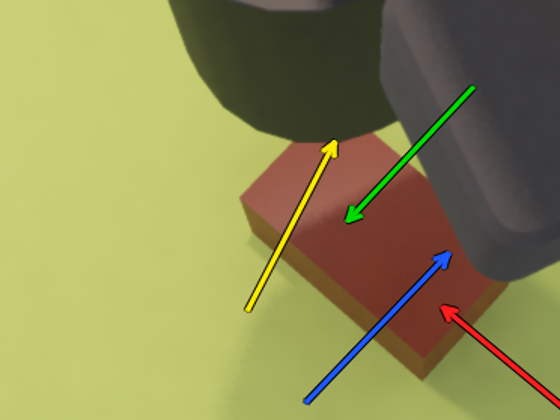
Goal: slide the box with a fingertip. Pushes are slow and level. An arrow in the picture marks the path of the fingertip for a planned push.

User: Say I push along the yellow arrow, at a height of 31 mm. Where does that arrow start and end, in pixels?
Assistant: From (247, 310) to (334, 142)

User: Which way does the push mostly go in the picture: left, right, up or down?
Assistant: up

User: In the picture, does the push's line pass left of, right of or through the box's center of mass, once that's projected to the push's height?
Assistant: Left of it

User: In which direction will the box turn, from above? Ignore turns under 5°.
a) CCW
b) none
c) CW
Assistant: c
